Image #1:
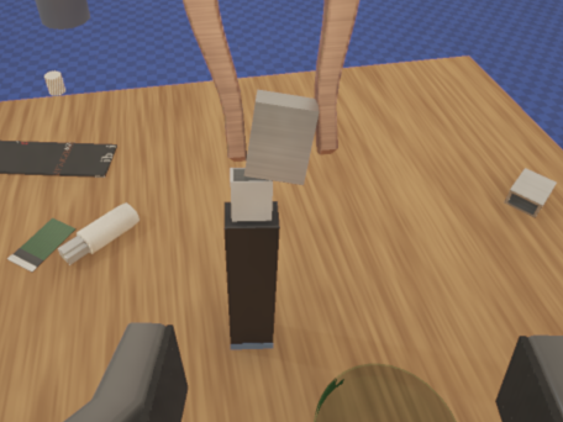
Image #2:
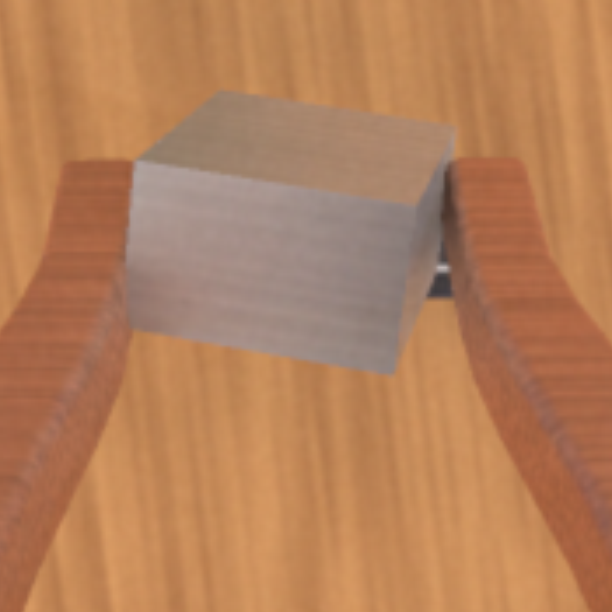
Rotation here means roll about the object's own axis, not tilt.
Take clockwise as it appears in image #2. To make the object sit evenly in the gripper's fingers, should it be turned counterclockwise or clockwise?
Counterclockwise

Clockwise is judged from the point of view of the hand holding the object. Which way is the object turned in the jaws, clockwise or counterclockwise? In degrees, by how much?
7° clockwise
